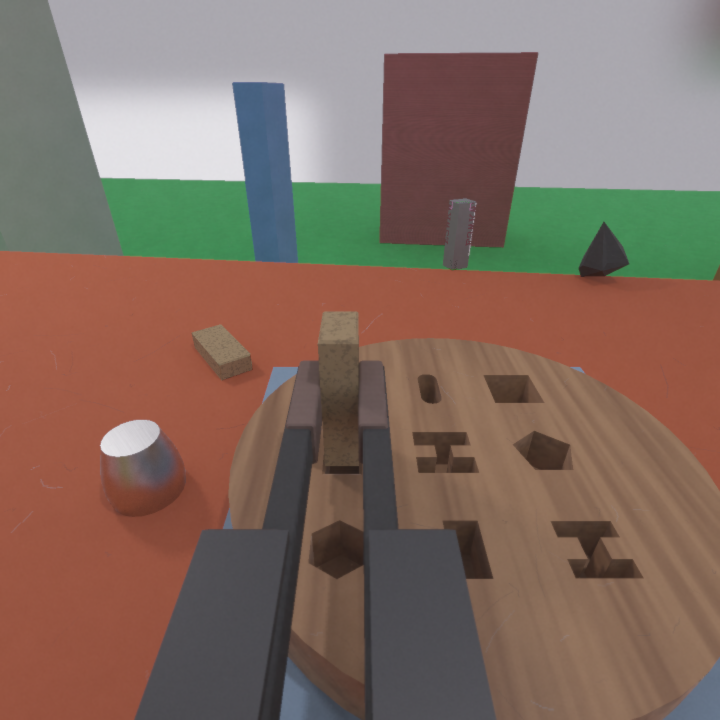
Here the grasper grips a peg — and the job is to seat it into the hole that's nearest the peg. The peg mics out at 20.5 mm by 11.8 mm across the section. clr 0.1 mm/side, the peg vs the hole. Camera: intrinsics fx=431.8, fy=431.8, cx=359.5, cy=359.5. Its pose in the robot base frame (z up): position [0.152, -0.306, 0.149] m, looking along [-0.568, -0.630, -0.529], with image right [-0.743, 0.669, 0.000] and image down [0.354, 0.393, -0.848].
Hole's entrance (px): (343, 451)
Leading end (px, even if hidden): (342, 447)
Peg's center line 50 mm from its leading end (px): (339, 326)
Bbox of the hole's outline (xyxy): [324, 432, 359, 472]
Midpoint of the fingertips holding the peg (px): (341, 378)
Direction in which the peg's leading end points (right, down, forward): [0.00, 0.85, 0.53]
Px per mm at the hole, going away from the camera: 1.9
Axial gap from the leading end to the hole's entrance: 2.1 mm
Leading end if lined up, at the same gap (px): (342, 447)
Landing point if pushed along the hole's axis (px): (343, 451)
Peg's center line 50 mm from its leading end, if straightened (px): (339, 326)
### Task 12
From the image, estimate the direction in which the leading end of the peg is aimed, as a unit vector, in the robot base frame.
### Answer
[0.00, 0.00, -1.00]
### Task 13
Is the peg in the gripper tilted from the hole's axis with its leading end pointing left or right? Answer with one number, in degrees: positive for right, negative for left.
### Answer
0
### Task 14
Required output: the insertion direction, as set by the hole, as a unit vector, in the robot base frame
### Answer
[0.00, 0.00, -1.00]
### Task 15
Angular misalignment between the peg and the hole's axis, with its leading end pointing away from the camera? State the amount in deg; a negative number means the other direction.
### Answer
0
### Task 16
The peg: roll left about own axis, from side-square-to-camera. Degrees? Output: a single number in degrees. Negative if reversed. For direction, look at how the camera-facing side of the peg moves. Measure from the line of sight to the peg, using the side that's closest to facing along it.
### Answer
3
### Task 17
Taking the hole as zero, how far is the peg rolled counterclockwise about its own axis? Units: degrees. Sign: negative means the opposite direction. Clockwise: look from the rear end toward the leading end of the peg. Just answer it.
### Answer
0
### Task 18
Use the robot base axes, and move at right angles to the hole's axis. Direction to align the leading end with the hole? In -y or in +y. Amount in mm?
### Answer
0.0 mm
